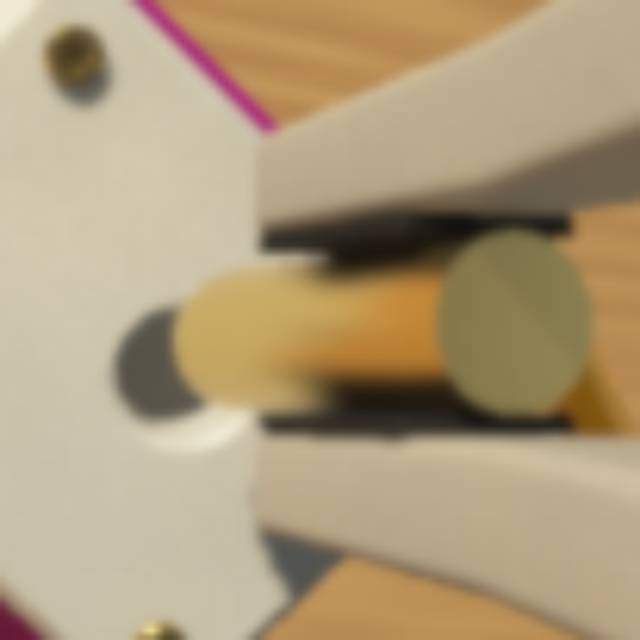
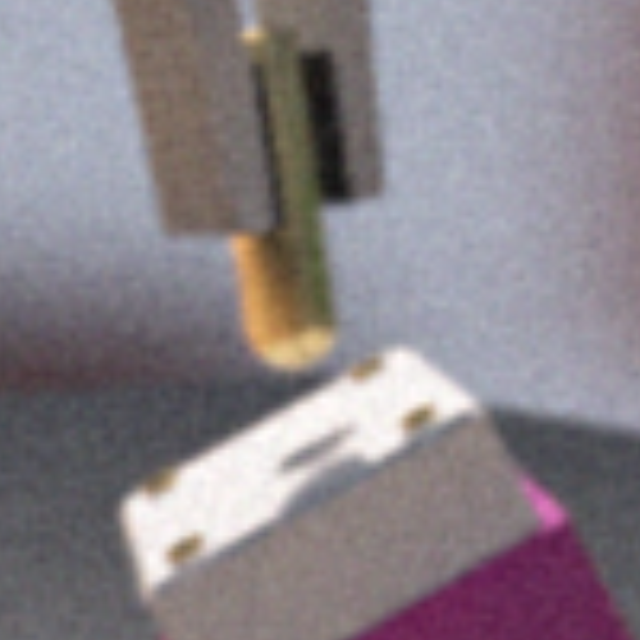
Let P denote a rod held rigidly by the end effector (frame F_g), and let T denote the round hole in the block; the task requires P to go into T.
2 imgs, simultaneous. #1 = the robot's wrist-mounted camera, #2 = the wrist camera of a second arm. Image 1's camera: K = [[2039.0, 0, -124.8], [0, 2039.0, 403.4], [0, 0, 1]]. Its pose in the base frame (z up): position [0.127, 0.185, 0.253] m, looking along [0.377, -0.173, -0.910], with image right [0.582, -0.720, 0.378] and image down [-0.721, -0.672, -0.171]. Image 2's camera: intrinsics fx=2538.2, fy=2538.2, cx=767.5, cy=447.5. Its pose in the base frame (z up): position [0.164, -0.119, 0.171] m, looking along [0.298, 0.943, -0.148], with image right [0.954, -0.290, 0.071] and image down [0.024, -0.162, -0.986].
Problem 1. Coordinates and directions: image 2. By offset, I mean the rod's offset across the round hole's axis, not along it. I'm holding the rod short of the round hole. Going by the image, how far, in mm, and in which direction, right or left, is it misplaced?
3 mm, right
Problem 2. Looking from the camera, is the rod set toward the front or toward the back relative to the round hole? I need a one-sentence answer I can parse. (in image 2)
It is set toward the back.
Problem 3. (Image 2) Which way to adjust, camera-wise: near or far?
Near.
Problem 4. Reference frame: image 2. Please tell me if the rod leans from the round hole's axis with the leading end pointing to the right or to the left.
Left
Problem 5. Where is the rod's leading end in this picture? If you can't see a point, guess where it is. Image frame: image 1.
(214, 342)
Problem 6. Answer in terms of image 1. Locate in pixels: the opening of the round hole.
(186, 377)
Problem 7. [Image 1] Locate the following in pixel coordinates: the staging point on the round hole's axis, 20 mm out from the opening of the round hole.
(239, 446)
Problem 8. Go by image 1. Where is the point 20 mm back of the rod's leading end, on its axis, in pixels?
(368, 332)
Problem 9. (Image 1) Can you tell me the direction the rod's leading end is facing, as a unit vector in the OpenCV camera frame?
[-0.29, 0.00, 0.96]
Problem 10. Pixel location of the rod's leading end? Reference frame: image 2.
(299, 364)
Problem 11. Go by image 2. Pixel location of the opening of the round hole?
(312, 451)
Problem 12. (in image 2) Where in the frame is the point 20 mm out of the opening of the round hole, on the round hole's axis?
(217, 285)
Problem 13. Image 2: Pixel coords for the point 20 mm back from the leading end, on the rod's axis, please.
(270, 175)
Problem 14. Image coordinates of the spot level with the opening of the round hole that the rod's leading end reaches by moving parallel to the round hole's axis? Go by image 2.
(337, 432)
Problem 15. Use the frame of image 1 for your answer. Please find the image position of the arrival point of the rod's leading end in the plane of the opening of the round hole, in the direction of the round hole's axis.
(193, 318)
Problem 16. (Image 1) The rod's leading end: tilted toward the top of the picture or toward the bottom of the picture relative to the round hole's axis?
Down
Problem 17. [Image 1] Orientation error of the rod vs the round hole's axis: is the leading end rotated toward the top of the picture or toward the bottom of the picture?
Down
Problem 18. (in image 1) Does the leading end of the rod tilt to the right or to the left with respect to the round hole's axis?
Left
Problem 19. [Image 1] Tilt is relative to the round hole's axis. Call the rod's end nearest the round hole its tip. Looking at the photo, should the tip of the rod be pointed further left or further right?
It should be pointed further right.
